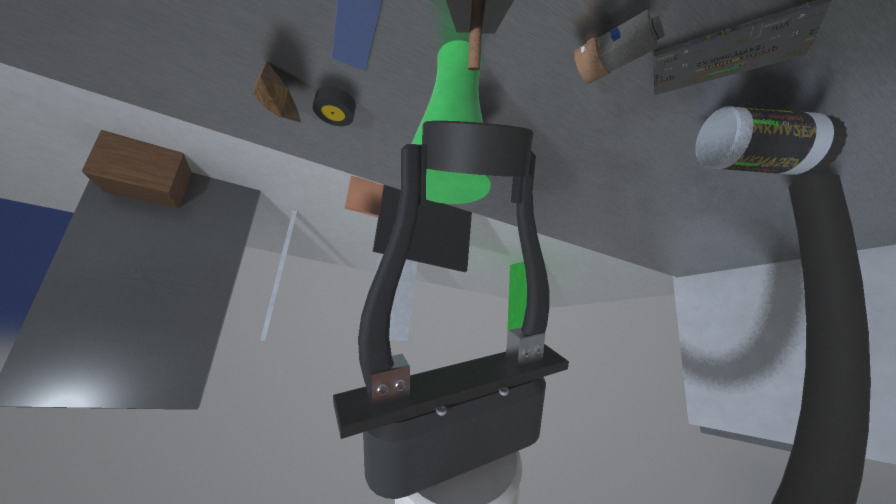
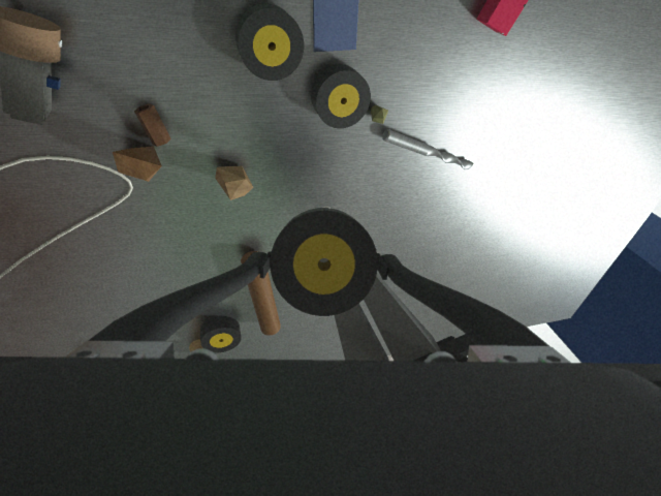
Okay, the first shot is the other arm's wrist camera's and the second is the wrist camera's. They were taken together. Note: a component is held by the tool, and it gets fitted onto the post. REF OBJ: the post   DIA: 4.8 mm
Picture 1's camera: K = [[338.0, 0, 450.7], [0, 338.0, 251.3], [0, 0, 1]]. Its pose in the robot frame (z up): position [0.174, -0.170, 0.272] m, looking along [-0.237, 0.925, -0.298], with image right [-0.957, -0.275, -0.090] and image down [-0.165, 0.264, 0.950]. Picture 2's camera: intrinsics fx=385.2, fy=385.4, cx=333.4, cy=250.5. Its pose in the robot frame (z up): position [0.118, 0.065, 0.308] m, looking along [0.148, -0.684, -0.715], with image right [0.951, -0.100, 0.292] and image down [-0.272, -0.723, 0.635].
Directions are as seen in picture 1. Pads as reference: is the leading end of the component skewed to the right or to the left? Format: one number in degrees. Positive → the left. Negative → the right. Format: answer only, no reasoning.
-1
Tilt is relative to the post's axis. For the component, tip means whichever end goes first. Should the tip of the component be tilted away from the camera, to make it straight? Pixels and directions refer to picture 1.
Yes
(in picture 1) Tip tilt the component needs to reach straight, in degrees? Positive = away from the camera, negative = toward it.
+2°
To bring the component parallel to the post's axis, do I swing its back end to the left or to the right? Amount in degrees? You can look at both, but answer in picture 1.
right, 2°
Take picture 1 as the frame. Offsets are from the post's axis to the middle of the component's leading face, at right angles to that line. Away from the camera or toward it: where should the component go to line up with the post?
Away from it
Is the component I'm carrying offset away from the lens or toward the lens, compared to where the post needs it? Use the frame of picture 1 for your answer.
It's offset toward the lens.
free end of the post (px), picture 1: (473, 68)
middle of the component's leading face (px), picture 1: (477, 126)
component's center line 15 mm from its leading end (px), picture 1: (474, 164)
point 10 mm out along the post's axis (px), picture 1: (472, 95)
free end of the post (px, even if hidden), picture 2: (326, 239)
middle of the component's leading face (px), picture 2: (323, 256)
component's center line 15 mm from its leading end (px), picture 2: (324, 263)
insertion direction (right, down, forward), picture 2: [-0.02, -0.22, 0.97]
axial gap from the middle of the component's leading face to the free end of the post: 22.0 mm
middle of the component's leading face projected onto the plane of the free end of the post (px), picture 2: (323, 246)
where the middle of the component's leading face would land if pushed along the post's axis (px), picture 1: (481, 67)
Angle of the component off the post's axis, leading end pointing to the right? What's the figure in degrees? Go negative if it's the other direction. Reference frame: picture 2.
-1
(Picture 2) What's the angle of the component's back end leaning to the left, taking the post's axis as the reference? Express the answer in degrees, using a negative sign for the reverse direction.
-1
